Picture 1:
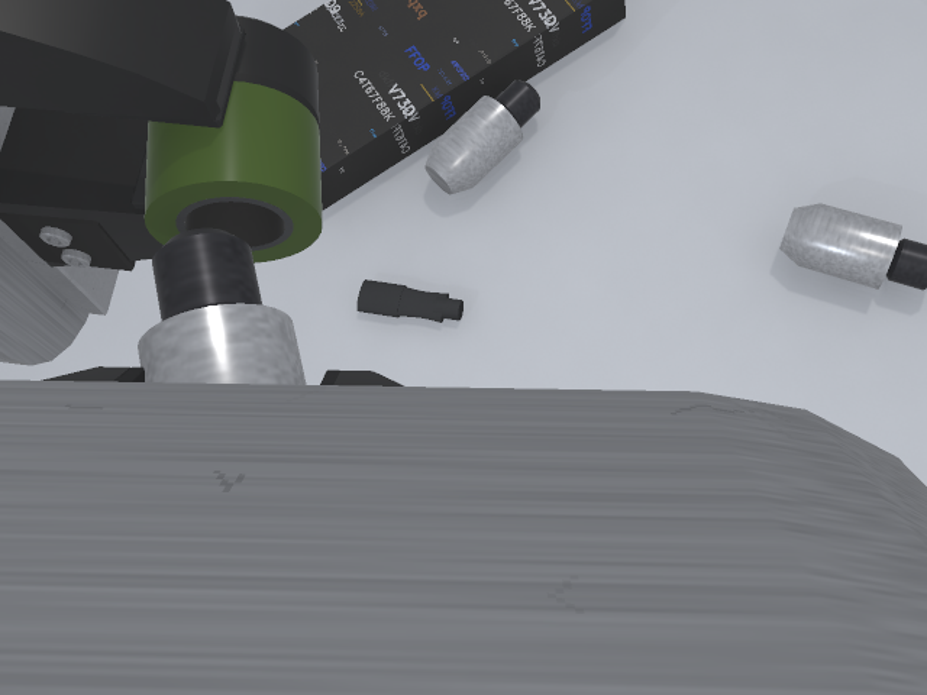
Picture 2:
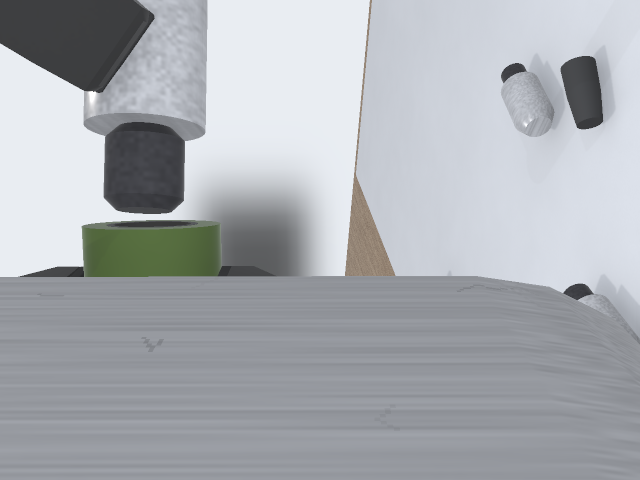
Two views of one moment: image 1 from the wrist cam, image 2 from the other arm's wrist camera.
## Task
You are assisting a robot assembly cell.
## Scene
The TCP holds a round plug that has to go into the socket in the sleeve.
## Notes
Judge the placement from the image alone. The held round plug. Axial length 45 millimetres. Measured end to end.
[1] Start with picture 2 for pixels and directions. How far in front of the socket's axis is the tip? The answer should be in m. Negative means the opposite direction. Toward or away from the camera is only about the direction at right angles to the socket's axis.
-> 0.005
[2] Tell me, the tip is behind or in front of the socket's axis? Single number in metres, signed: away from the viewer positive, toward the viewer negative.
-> -0.005
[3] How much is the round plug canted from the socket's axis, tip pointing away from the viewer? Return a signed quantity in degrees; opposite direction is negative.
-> -10
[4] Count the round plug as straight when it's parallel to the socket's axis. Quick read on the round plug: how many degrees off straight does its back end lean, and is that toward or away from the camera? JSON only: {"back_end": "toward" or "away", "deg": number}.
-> {"back_end": "away", "deg": 10}
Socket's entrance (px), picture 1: (235, 225)
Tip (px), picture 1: (200, 245)
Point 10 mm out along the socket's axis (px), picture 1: (235, 292)
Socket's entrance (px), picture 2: (153, 224)
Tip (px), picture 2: (144, 210)
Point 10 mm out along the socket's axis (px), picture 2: (151, 167)
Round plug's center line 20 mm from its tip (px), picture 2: (146, 94)
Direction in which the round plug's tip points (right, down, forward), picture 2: [0.00, 1.00, -0.06]
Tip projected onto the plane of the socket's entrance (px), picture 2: (144, 226)
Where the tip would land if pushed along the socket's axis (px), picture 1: (200, 228)
